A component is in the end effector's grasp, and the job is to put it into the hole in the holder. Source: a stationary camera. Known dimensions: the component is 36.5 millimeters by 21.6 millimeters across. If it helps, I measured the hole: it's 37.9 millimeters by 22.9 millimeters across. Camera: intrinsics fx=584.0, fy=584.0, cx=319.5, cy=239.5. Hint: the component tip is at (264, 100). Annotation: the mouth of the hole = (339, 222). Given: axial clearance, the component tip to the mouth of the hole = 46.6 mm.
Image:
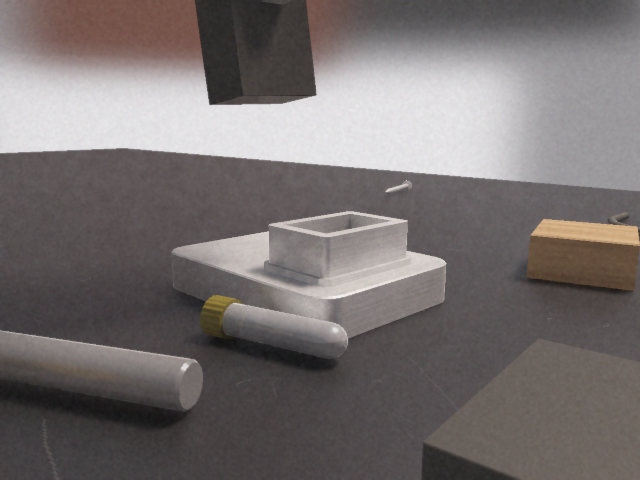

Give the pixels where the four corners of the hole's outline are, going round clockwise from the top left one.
(283, 224), (350, 213), (393, 220), (326, 233)

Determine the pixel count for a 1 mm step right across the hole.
2.5

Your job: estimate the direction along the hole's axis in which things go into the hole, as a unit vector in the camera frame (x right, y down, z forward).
[-0.01, 0.98, 0.21]

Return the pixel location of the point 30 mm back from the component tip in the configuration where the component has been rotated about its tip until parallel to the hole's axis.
(263, 18)

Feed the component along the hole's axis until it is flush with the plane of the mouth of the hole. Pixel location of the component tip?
(265, 218)

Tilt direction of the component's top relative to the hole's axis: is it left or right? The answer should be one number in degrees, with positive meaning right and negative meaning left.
-7

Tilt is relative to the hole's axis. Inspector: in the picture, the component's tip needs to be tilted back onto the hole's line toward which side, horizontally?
Left

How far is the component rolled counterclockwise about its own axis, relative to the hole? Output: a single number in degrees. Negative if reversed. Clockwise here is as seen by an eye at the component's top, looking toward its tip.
0

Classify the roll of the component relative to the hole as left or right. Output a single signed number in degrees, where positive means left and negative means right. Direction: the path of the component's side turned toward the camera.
0

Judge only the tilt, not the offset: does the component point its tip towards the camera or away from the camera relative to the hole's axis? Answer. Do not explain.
Towards

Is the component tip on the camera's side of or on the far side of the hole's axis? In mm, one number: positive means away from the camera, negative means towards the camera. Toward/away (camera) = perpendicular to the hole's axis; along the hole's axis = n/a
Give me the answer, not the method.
8

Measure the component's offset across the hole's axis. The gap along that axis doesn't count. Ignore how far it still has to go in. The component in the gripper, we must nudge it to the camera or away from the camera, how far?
To the camera, 8 mm.
